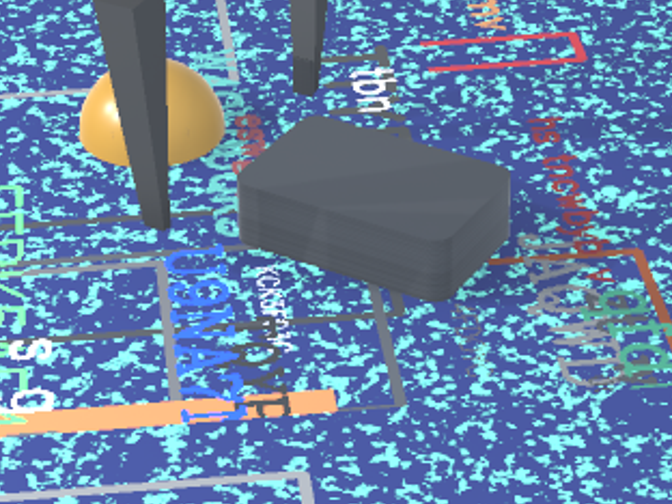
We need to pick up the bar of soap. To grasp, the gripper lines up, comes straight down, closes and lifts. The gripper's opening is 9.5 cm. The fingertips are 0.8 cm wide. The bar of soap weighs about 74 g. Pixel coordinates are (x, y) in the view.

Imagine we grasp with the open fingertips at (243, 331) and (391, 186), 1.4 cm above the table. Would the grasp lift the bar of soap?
No.
